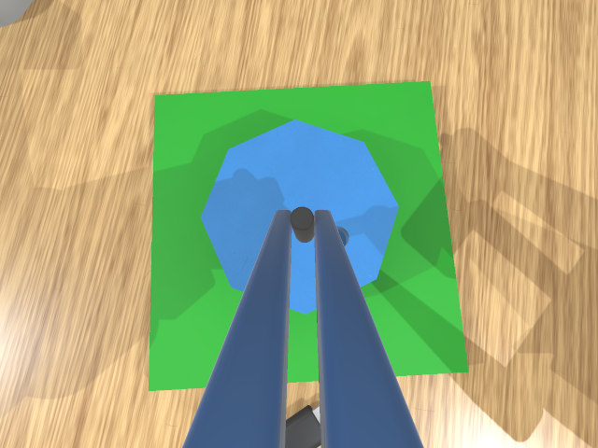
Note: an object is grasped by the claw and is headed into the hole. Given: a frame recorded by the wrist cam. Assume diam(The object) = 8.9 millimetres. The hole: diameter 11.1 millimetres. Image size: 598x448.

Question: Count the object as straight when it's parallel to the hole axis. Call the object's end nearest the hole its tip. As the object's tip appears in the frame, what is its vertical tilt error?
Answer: Tip tilted down

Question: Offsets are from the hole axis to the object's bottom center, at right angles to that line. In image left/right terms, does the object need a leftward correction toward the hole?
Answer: No

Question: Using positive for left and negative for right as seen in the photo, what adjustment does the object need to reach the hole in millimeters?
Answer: -16.3 mm

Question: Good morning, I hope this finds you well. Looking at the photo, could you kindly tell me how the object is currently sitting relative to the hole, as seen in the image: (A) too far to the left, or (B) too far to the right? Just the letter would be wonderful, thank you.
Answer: A

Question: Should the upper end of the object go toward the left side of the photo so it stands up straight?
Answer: No

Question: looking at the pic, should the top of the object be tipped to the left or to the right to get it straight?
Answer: right
